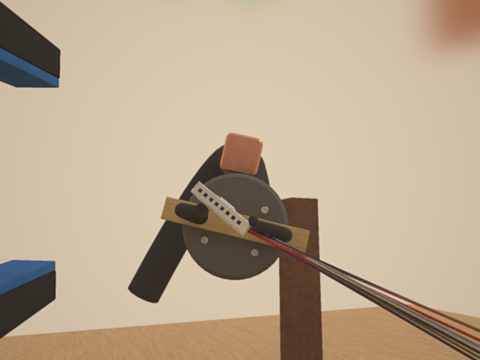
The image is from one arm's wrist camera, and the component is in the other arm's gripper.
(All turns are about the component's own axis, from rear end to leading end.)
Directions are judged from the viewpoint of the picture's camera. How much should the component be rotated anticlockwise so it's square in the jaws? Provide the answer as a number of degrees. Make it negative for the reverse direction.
26

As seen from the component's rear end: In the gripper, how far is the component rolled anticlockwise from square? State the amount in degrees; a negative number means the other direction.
26

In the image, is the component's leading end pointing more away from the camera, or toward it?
toward

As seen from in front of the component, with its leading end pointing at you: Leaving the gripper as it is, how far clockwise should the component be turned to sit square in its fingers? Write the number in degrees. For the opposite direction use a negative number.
-26

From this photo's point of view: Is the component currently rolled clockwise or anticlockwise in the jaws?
clockwise
